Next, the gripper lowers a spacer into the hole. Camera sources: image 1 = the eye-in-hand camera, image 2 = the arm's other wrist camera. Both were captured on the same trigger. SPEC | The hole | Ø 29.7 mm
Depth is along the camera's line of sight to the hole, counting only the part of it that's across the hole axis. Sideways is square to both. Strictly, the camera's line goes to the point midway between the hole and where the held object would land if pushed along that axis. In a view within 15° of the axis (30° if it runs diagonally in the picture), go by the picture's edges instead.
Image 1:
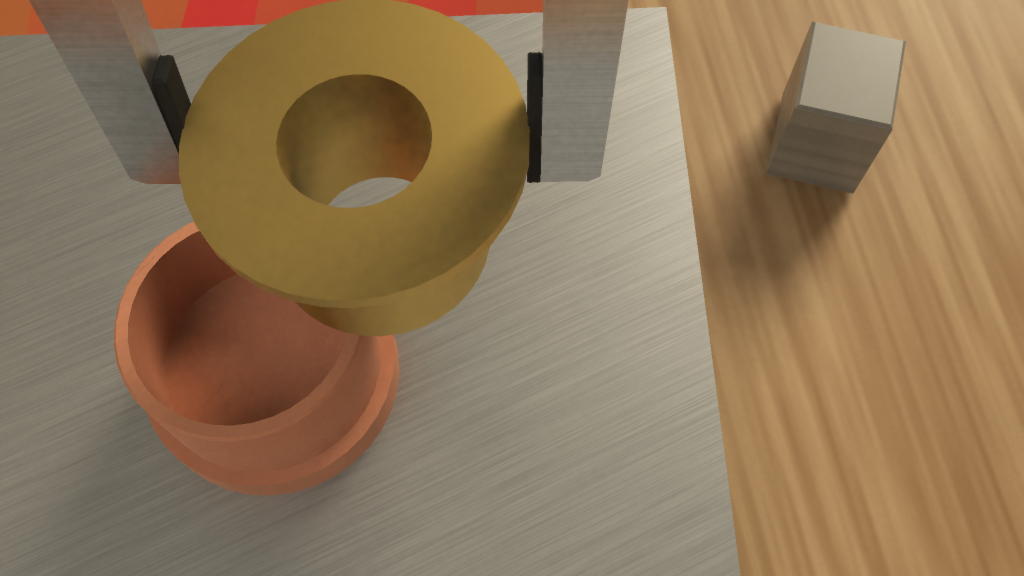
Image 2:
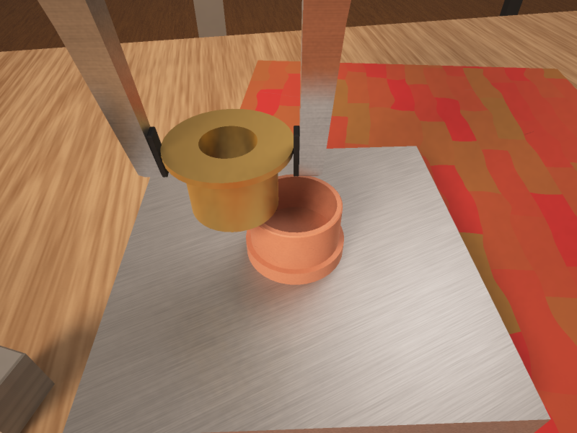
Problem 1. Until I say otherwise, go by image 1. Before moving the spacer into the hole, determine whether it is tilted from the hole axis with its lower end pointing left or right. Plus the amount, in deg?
0°

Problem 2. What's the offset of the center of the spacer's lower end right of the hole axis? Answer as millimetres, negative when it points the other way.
21.3
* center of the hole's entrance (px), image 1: (239, 317)
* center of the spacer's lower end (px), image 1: (381, 234)
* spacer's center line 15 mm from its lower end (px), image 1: (364, 175)
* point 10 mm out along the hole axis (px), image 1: (218, 287)
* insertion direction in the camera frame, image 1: [0.02, 0.40, 0.91]
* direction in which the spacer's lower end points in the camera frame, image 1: [0.02, 0.40, 0.91]
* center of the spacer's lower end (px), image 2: (235, 201)
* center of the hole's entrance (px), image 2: (295, 202)
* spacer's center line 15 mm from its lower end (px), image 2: (230, 163)
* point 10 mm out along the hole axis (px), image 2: (295, 180)
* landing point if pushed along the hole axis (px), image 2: (237, 218)
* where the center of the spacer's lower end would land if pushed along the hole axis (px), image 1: (389, 260)
